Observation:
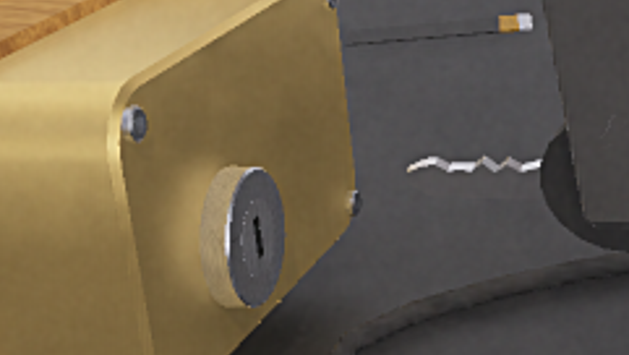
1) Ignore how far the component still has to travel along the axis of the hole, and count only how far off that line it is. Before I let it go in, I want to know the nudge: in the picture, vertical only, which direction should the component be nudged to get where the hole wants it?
Down

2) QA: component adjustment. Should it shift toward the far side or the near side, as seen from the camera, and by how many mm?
Far side, 3 mm

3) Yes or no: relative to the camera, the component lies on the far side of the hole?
No
